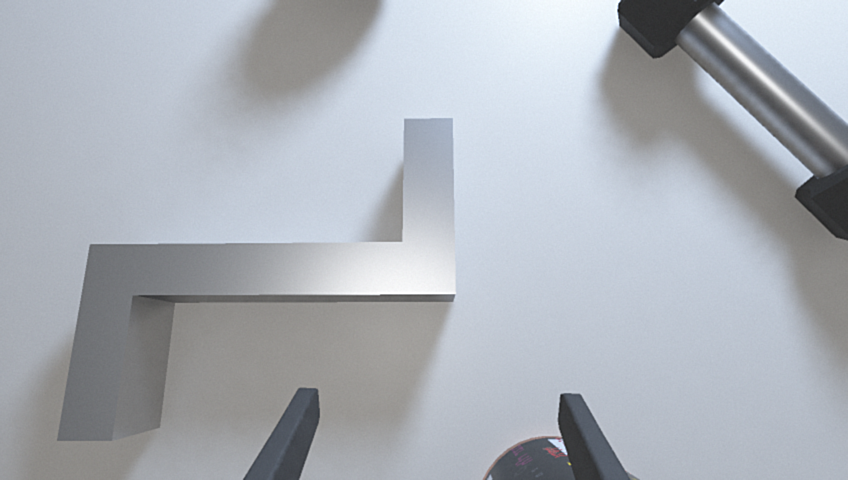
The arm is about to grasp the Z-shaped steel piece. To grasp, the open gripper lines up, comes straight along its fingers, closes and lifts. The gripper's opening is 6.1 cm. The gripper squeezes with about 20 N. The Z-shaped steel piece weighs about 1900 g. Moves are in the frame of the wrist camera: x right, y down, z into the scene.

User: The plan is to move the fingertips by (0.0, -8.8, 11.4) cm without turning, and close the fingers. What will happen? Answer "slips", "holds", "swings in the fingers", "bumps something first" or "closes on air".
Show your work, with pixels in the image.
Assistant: Open fingertips: (370, 146) and (493, 147)
Their height above the table: 2.5 cm
Way in: clear.
The fingers overlap it by 1.4 cm from their tips.
Width at the pads: 2.3 cm
Once gripped, the pads press on it head-on.
Weight: about 1900 g
Center of mass: (280, 274)
That's more twist than the pads can resist.
Answer: swings in the fingers
